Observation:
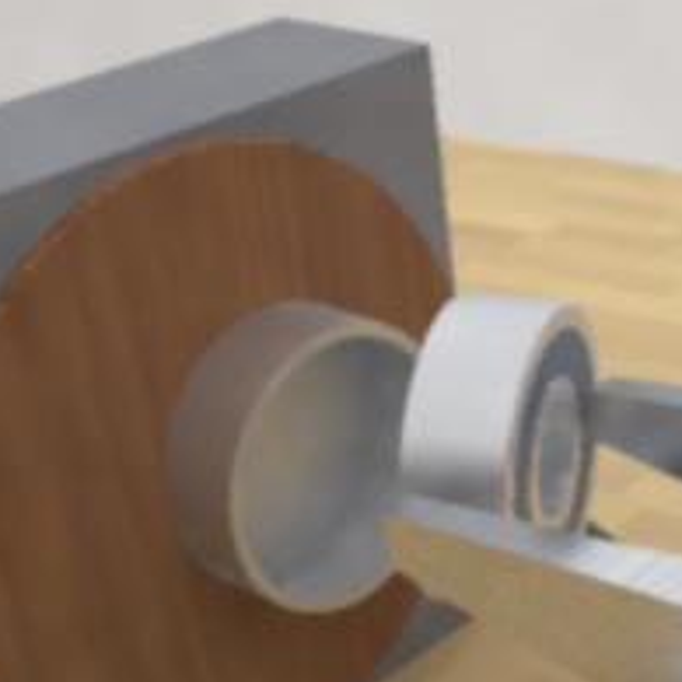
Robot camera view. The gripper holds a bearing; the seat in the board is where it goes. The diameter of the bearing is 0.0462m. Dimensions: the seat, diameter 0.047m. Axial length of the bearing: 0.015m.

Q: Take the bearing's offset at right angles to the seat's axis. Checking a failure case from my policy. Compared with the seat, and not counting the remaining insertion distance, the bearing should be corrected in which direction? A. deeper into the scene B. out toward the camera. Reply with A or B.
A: A

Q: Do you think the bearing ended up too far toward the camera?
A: Yes

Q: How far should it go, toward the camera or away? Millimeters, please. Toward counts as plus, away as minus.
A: -18.4 mm

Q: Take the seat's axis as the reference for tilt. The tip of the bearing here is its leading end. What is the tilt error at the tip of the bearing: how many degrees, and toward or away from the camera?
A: 18.3° toward the camera

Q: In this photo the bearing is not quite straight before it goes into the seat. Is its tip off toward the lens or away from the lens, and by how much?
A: Toward the lens, 18.3°

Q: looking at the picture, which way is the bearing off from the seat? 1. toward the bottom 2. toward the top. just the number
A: 2

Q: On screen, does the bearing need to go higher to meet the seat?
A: No

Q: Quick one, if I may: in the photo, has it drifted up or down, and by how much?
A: Up, 9.7 mm

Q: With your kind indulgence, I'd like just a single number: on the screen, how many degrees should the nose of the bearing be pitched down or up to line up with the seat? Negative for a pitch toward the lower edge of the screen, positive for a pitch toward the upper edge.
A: +12.1°

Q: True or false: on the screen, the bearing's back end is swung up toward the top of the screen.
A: True

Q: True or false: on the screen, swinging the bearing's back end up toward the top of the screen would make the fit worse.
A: True
